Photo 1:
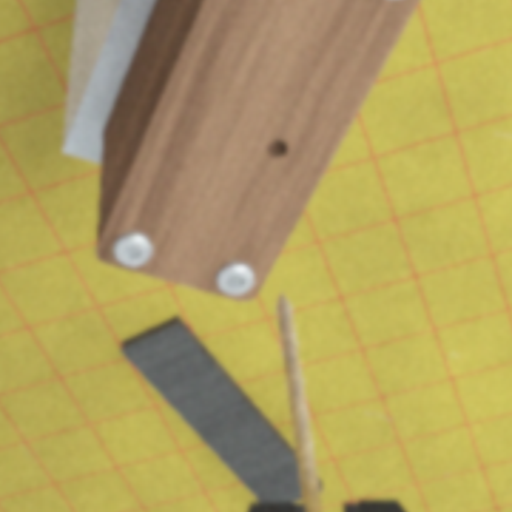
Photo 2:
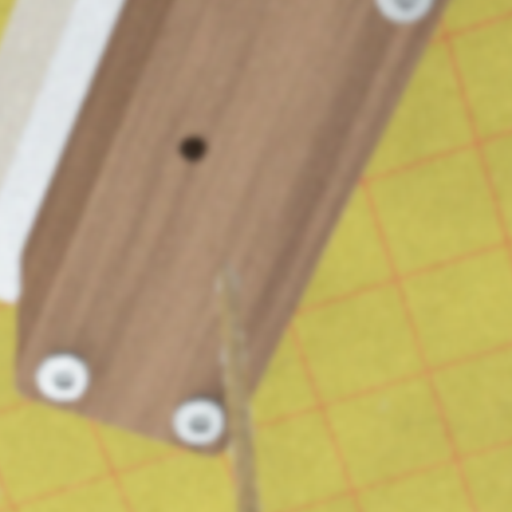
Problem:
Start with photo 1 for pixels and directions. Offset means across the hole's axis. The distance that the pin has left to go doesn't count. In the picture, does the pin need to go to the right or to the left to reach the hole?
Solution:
It needs to go to the right.
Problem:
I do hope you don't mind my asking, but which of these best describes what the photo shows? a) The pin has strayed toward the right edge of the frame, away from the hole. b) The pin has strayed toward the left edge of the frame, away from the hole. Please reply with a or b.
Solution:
b
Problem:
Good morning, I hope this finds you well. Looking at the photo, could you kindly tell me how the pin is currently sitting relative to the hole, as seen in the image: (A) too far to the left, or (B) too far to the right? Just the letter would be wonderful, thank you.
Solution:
A
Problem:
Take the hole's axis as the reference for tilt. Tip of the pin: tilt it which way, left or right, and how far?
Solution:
2° to the right
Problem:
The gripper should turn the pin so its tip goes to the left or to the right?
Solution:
So the tip goes to the right.
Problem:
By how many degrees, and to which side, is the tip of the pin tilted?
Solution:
2° to the left
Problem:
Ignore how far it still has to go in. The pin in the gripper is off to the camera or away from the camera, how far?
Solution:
Away from the camera, 1.6 mm.
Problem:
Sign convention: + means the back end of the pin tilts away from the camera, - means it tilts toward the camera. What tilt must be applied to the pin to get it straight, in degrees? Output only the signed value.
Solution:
+6
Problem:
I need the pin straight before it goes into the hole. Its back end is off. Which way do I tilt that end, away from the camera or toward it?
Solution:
Away from the camera.
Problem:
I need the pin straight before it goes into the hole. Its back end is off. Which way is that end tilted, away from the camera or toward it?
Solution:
Toward the camera.
